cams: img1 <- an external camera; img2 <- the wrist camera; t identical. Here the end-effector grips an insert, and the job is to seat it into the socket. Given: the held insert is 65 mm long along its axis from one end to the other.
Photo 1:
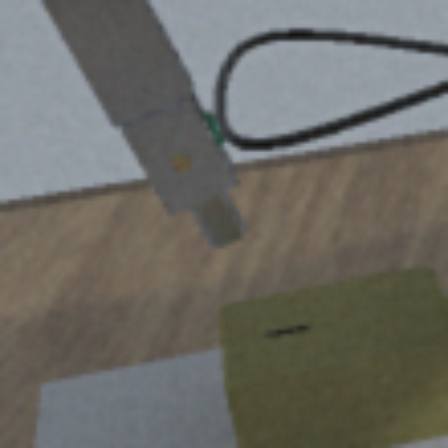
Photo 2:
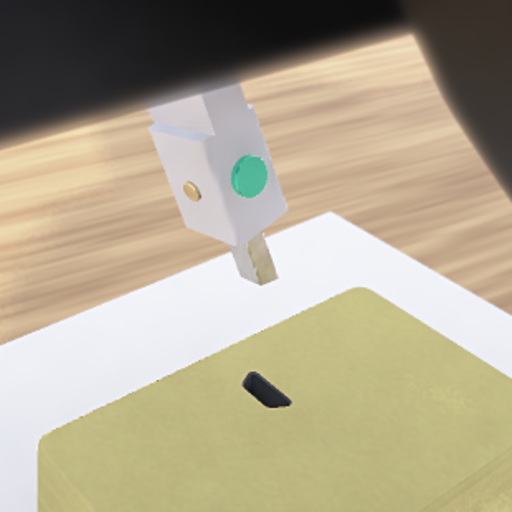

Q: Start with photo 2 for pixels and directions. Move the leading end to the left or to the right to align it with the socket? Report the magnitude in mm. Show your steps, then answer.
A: Leading end at [256, 276], socket at [263, 391]
Gap along the axis ≈ 12.6 mm
Pushed straight in, it lands at [246, 363]
Its miss has a component of 21.1 px to the left
Scale that way ≈ 8.8 px/mm
Offset = 21.1 / 8.8 = 2.4 mm
Answer: Right, 2.4 mm

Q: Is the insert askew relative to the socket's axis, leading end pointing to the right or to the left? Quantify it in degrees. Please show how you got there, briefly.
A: Leading end at [256, 276]
20 mm back along its center line: [203, 127]
If it were straight, that would be at [275, 121]
The difference has a component of 71.1 px to the left
At about 9.49 px/mm, that's 71.1 / 9.49 = 7.5 mm
Its upper end leans asin(7.5 / 20) = 22° that way, so its leading end points to the right
Answer: Right, 22°

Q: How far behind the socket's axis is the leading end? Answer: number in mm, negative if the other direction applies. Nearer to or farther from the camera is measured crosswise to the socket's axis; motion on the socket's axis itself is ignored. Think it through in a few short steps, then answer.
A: Photo 2: leading end at [256, 276], socket at [263, 391]
Photo 1: leading end at [229, 240], socket at [287, 331]
Let g be the gap along the axis, d the offset away from photo 2's camera, and s the offset to the right in photo 2
s ≈ -2.4 mm
In photo 2 it looks 12.2 mm out along the axis: 0.75 g + 0.66 d + 0.01 s = 12.2
In photo 1 it looks 12.7 mm out along the axis: 0.98 g + 0.15 d + 0.13 s = 12.7
Solving: g = 12.6 mm, d = 4.2 mm
Answer: 4.2
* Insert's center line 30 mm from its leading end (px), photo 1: [119, 44]
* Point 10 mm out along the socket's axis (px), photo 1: [270, 255]
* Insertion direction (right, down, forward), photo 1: [0.14, 0.95, 0.28]
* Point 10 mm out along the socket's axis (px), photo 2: [273, 321]
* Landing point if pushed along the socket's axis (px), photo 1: [251, 335]
